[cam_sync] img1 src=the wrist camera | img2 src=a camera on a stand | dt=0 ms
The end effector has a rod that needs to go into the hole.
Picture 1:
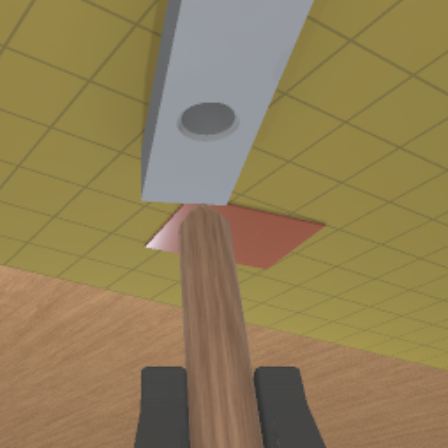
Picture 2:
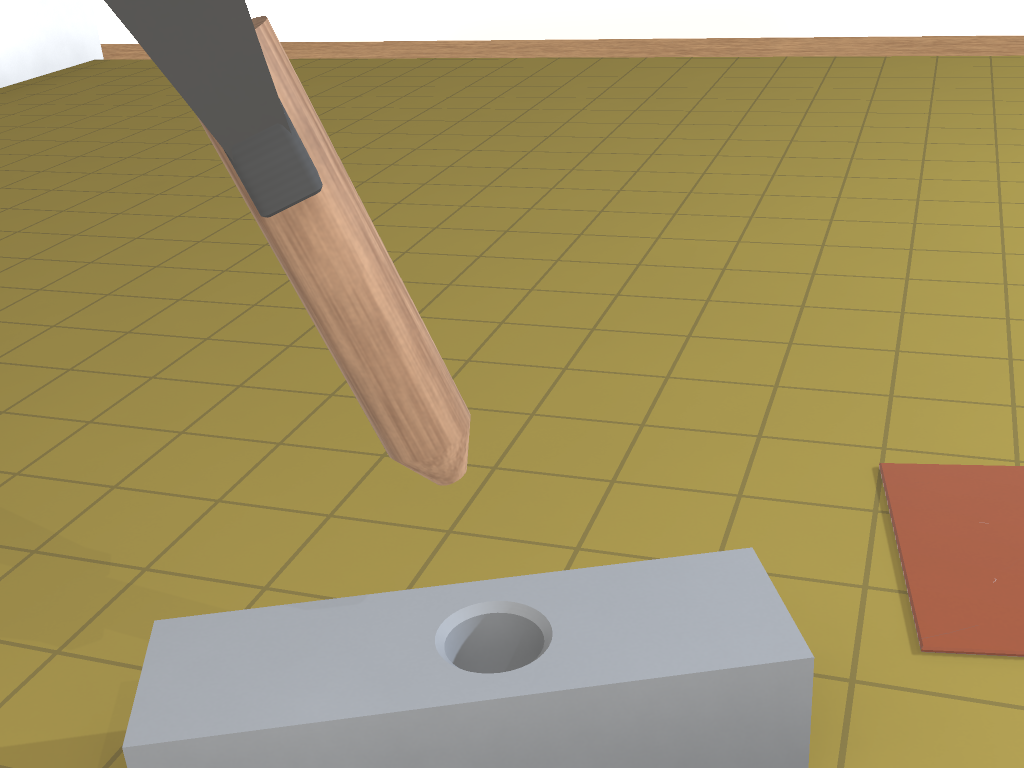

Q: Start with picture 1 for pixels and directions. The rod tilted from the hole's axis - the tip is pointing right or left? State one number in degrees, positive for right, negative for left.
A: -2
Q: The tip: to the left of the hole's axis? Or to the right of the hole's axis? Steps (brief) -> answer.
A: Tip at (202, 210), hole at (208, 122)
Gap along the axis ≈ 37.2 mm
Pushed straight in, it lands at (195, 112)
Its miss has a component of 11.8 px left
Scale that way ≈ 2.99 px/mm
Offset = 11.8 / 2.99 = 3.9 mm
=> Left
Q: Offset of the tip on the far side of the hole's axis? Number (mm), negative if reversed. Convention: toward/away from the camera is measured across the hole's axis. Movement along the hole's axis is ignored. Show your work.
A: Picture 1: tip at (202, 210), hole at (208, 122)
Picture 2: tip at (451, 474), hole at (493, 635)
Let g be the gap along the axis, d the offset away from picture 1's camera, and s the offset to the right in picture 1
s ≈ -3.9 mm
In picture 1 it looks 25.7 mm out along the axis: 0.79 g + 0.61 d + 0.01 s = 25.7
In picture 2 it looks -4.7 mm across the axis (right is positive): 0.96 d - 0.28 s = -4.7
Solving: g = 37.2 mm, d = -6.0 mm
=> -6.0
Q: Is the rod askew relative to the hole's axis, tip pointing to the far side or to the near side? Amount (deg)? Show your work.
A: If it were straight, the rod would be seen about 60° from end-on
It's seen about 41° from end-on
Its tail end leans 60 - 41 = 19° to the near side, so its tip points to the far side
=> 19 degrees to the far side
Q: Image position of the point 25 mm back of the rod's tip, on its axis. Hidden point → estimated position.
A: (208, 272)
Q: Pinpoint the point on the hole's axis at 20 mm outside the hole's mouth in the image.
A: (212, 172)
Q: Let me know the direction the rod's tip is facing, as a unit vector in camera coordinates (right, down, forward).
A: [0.00, -0.56, 0.83]
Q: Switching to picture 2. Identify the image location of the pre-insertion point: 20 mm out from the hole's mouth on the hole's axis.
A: (485, 542)
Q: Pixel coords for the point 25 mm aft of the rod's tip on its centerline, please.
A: (385, 351)
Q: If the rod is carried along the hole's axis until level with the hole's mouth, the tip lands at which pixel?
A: (468, 656)
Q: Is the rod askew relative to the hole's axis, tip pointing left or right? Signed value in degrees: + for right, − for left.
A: +19
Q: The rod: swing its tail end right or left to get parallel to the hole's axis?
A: Right
